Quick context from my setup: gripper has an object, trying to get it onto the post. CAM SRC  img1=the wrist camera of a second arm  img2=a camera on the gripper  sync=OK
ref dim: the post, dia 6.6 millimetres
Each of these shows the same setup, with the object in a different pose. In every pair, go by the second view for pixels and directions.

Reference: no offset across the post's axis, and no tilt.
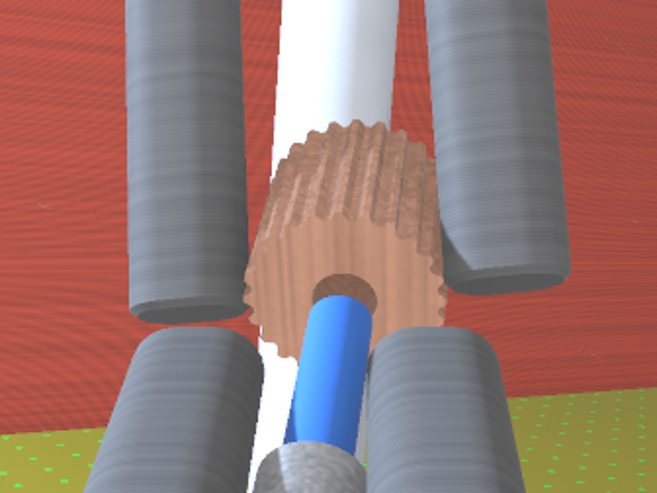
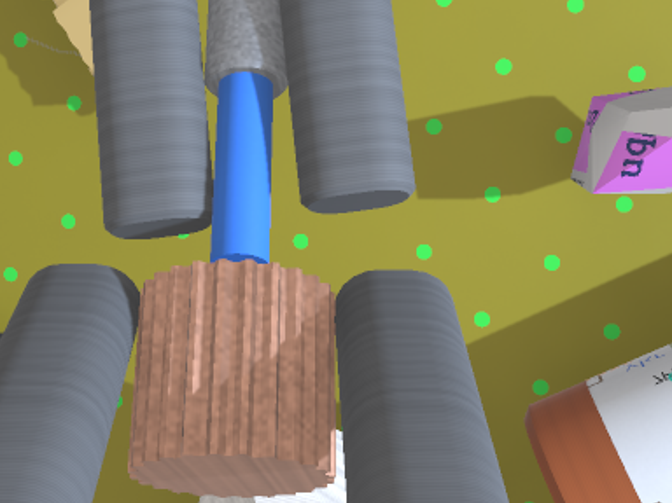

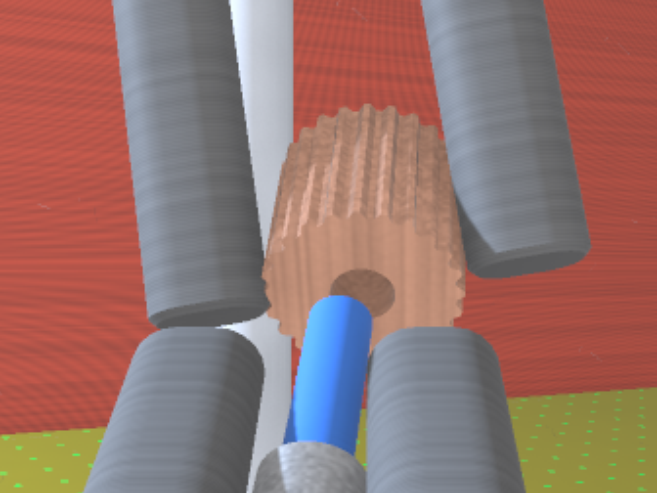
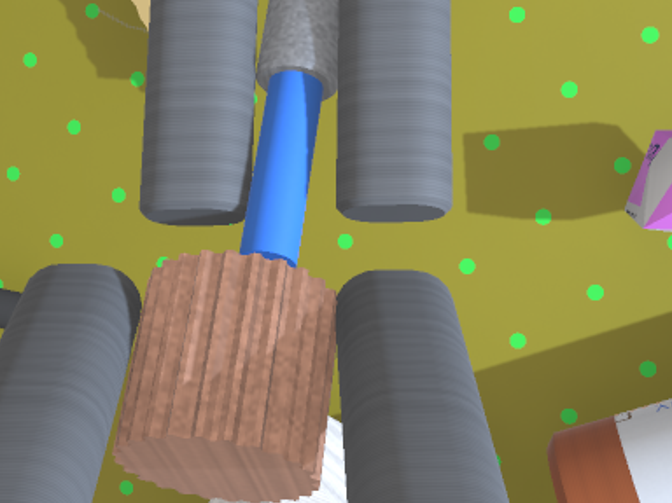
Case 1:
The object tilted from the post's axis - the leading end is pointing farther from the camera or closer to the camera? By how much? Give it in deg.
Farther, 5.3°
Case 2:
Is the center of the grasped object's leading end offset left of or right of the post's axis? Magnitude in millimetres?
Left, 1.9 mm
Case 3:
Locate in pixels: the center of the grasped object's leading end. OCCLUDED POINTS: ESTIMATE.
(244, 296)
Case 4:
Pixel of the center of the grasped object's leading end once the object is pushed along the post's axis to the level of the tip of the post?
(250, 260)
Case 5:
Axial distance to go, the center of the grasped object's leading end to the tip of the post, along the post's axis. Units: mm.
4.4 mm

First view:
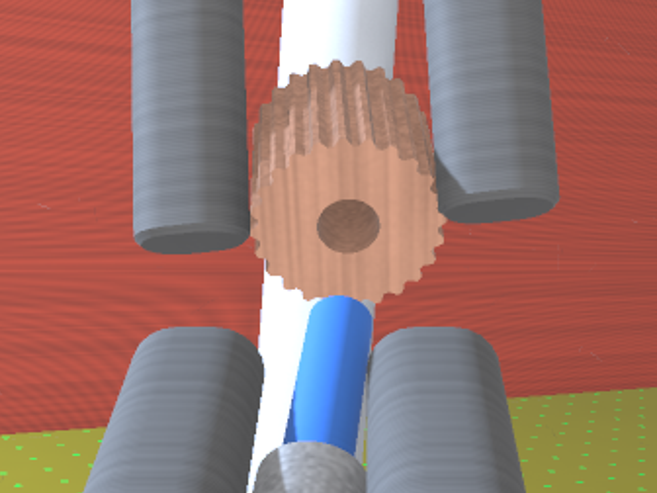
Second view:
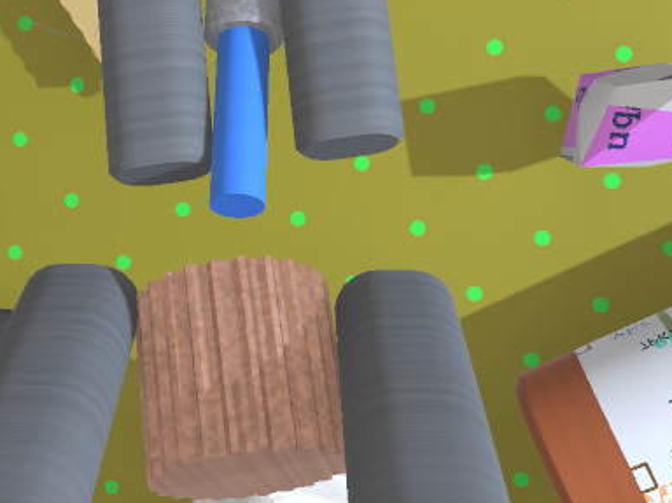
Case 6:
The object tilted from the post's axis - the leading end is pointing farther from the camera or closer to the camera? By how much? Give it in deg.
Farther, 0.6°
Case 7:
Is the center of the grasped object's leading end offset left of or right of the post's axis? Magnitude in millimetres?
Left, 0.3 mm
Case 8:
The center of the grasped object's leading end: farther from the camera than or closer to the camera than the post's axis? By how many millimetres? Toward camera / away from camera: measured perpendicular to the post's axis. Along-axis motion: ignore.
Closer, 3.4 mm
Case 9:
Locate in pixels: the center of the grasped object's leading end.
(230, 296)
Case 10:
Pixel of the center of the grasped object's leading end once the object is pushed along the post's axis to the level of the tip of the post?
(234, 193)
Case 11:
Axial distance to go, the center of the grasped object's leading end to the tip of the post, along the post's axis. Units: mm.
12.8 mm
